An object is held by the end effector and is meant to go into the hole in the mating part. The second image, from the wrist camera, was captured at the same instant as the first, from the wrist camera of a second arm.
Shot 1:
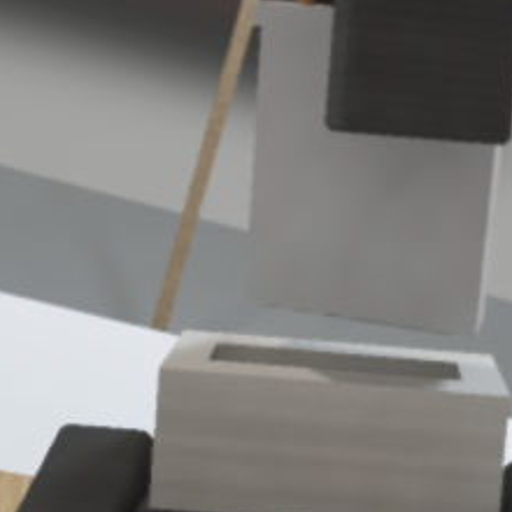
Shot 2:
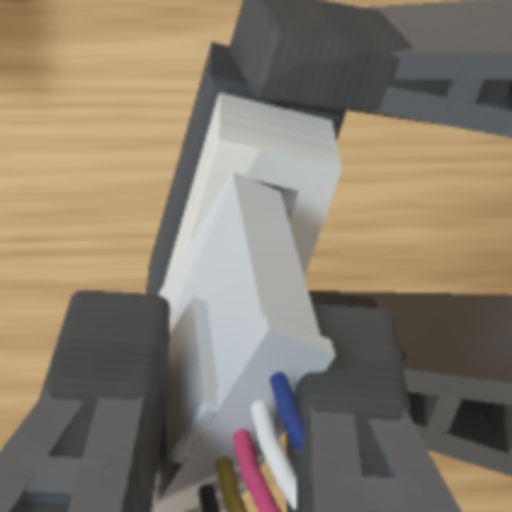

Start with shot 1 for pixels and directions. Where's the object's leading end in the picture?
[363, 312]

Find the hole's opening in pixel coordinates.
[336, 361]

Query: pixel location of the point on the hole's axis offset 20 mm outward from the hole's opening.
[354, 131]

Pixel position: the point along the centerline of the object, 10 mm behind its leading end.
[373, 205]

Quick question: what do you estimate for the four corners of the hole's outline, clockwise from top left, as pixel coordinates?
[217, 342], [456, 362], [463, 380], [207, 359]

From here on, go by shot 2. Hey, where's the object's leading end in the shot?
[206, 262]

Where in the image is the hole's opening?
[243, 271]

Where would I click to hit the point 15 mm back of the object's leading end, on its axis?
[219, 355]

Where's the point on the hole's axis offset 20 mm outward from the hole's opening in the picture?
[246, 393]

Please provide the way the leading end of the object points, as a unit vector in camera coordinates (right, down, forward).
[-0.13, -0.37, 0.92]

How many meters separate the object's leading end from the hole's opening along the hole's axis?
0.0034 m

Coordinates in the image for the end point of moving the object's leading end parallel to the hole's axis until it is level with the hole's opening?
[207, 244]

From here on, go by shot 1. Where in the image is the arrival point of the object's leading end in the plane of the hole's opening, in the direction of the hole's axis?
[360, 349]

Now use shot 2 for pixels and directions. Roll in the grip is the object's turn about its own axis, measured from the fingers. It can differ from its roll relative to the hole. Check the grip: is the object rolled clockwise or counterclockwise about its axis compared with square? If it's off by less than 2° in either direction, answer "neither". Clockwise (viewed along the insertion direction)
clockwise

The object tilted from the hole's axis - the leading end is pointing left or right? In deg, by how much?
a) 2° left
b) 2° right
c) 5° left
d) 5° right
c

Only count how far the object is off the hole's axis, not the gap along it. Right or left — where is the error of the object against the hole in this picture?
Left

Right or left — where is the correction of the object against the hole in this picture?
Right

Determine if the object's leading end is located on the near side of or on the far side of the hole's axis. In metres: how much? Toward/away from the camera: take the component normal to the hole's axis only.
0.0033 m to the near side

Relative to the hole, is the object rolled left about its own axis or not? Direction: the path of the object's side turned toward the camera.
no

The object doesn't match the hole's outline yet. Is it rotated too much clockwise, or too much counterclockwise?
It's rotated too much clockwise.

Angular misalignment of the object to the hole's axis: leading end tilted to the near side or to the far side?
near side

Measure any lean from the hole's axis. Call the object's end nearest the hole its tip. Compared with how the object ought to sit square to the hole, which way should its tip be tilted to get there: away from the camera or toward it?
Away from the camera
